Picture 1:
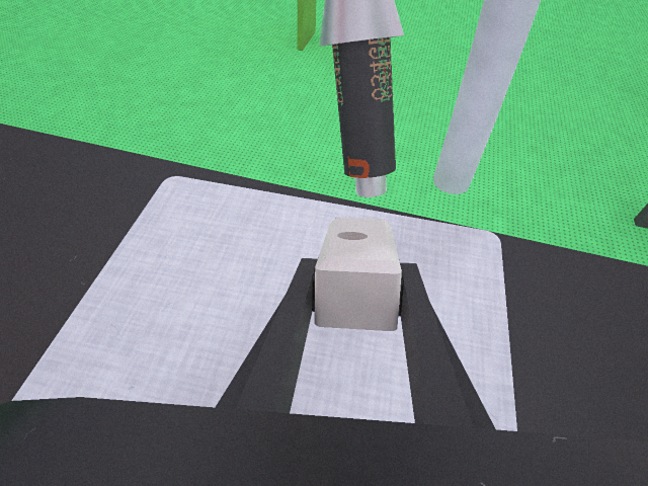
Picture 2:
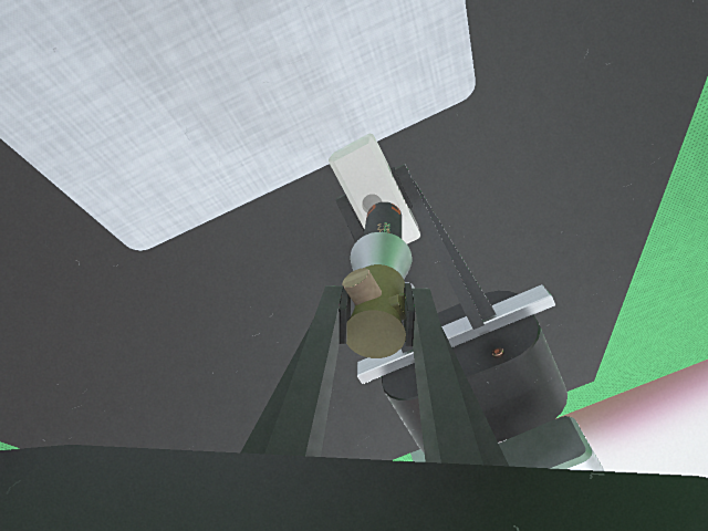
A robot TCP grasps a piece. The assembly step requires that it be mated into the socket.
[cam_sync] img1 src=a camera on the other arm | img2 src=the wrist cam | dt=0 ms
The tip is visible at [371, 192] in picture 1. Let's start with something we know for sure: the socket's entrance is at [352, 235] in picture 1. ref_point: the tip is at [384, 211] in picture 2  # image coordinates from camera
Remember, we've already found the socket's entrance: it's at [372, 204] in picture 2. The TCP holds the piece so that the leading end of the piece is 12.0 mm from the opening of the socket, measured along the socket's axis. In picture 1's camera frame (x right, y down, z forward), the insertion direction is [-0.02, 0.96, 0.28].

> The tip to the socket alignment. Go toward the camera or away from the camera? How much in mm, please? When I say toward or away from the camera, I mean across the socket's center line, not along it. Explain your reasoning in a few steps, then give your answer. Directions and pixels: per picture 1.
Picture 1: tip at [371, 192], socket at [352, 235]
Picture 2: tip at [384, 211], socket at [372, 204]
Let g be the gap along the axis, d the offset away from picture 1's camera, and s the offset to the right in picture 1
s ≈ 4.4 mm
In picture 1 it looks 11.0 mm out along the axis: 0.96 g + 0.27 d - 0.01 s = 11.0
In picture 2 it looks 2.1 mm out along the axis: 0.23 g - 0.83 d - 0.52 s = 2.1
Solving: g = 12.1 mm, d = -1.9 mm
Answer: Away, 1.9 mm
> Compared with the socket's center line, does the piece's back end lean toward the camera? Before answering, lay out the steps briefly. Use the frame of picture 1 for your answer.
If it were straight, the piece would be seen about 81° from end-on
It's seen about 72° from end-on
Its back end leans 81 - 72 = 9° toward the camera, so its tip points away from the camera
Answer: Yes
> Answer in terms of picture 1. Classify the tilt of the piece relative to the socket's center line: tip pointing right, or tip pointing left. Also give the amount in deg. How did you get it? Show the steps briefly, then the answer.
Tip at [371, 192]
30 mm back along its center line: [362, 63]
If it were straight, that would be at [378, 63]
The difference has a component of 15.6 px left
At about 4.45 px/mm, that's 15.6 / 4.45 = 3.5 mm
Its back end leans asin(3.5 / 30) = 7° that way, so its tip points right
Answer: Right, 7 degrees
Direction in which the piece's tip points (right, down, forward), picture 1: [0.11, 0.90, 0.41]
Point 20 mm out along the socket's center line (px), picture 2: [370, 217]
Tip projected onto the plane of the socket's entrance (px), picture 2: [384, 204]
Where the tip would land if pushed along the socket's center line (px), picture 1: [369, 238]
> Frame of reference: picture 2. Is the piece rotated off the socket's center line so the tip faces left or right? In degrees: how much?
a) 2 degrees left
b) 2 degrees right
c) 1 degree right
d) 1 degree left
b
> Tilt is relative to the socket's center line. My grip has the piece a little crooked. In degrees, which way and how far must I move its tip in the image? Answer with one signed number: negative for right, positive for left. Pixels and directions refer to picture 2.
2°
